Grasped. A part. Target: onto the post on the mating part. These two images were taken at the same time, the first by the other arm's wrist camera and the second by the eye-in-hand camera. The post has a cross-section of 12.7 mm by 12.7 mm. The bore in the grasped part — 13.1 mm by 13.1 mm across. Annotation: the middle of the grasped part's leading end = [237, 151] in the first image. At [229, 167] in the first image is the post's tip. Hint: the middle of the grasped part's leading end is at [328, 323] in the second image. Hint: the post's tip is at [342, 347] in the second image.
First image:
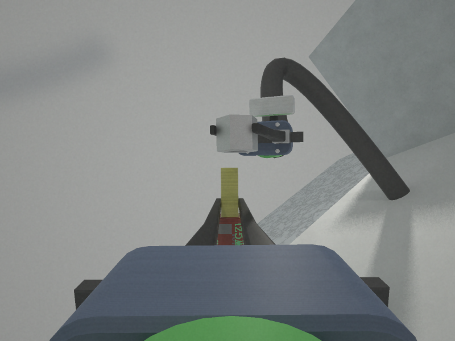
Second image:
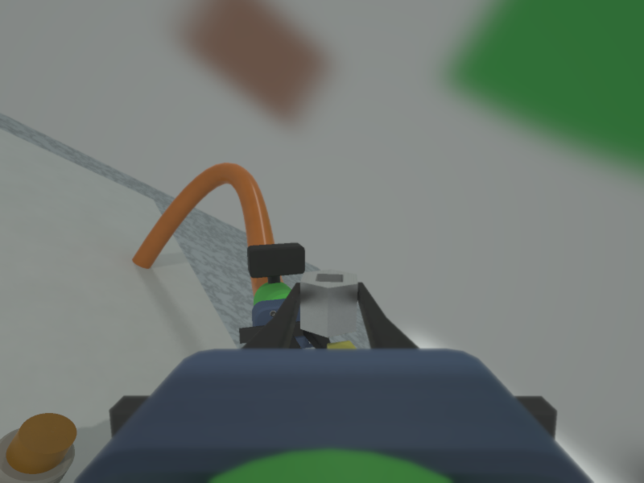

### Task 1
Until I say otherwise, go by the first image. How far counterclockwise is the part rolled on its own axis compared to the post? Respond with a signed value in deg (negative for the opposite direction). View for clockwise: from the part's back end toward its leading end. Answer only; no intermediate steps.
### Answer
-21
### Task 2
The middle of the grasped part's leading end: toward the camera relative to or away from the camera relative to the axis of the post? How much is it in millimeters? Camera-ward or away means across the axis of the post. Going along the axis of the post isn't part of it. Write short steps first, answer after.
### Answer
The first image: leading end at [237, 151], post at [229, 167]
The second image: leading end at [328, 323], post at [342, 347]
Let g be the gap along the axis, d the offset away from the first image's camera, and s the offset to the right in the first image
s ≈ 6.3 mm
In the first image it looks 11.9 mm out along the axis: 1.0 g = 11.9
In the second image it looks 11.2 mm out along the axis: 0.89 g - 0.43 d - 0.16 s = 11.2
Solving: g = 11.9 mm, d = -3.8 mm
Answer: Toward, 3.8 mm
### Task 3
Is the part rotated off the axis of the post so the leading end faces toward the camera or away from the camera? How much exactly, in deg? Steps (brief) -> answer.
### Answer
If it were straight, the part would be seen about 94° from end-on
It's seen about 95° from end-on
Its back end leans 95 - 94 = 1° away from the camera, so its leading end points toward the camera
Answer: Toward, 1°
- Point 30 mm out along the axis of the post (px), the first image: [228, 127]
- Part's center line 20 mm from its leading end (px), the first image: [237, 124]
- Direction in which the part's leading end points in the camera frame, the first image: [0.02, 1.00, 0.00]
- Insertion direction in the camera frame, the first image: [0.01, 1.00, 0.01]
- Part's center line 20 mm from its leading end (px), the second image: [329, 285]
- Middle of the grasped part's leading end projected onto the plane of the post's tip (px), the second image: [328, 345]
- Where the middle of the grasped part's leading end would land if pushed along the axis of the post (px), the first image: [237, 167]
